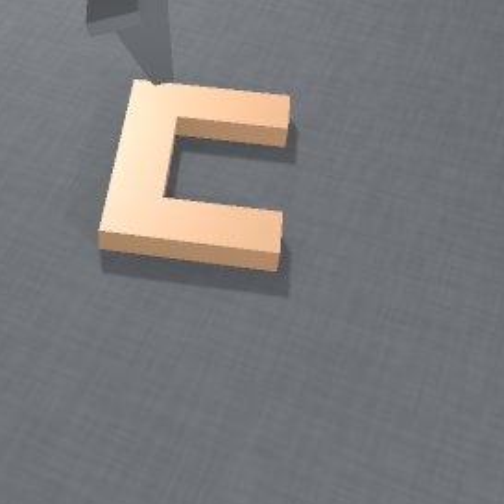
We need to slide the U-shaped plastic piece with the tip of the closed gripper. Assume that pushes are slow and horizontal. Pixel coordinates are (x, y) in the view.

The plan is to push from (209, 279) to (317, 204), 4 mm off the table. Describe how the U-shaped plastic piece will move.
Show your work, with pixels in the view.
In the view, it goes mostly right.
The center of mass is at (184, 166).
The push's line passes below the center of mass.
Pushing right, below the center of mass, turns it counterclockwise.
Answer: It slides, and turns counterclockwise by about 35° (seen from above).
